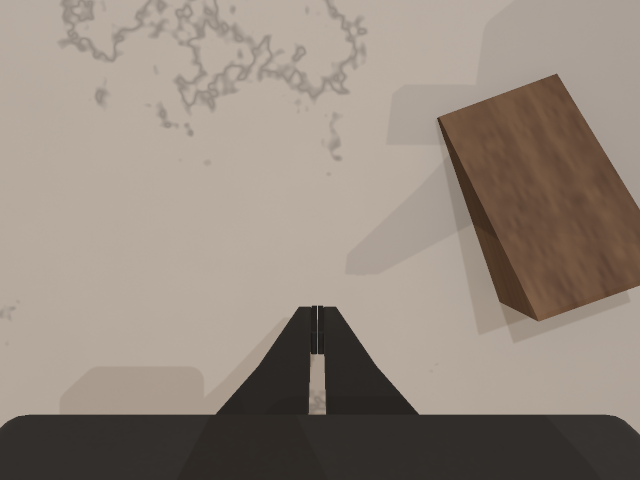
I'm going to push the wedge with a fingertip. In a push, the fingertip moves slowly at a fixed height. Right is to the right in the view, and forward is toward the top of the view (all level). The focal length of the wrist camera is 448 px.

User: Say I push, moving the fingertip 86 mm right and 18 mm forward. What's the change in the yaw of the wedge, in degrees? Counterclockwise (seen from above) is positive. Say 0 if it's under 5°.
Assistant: 22

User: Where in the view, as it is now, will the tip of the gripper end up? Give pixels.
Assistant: [552, 266]

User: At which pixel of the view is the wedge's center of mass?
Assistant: [548, 216]

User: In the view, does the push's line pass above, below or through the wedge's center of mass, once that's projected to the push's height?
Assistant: Below it

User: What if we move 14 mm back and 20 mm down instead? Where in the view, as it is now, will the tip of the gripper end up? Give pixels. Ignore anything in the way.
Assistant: [317, 336]

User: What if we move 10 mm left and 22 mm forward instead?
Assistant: [290, 255]
